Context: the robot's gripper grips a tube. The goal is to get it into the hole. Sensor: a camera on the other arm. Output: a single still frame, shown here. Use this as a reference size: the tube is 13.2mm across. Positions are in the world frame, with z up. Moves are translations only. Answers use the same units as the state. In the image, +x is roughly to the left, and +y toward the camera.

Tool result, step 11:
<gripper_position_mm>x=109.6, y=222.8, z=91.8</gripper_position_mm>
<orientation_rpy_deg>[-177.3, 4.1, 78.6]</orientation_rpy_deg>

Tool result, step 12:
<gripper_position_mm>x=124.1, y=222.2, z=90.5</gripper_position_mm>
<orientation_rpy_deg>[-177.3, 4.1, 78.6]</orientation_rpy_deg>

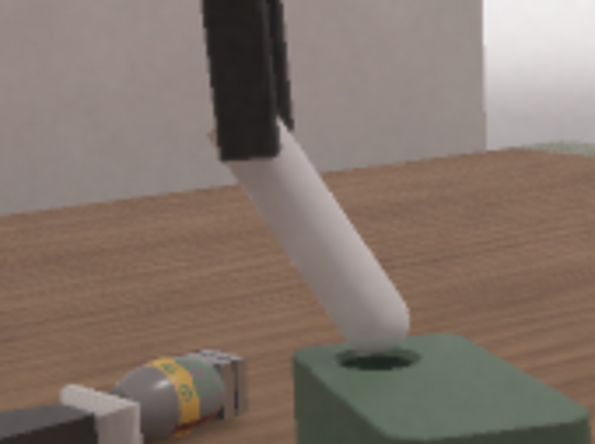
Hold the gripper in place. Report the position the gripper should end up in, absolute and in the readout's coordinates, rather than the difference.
x=124.1, y=222.2, z=90.5
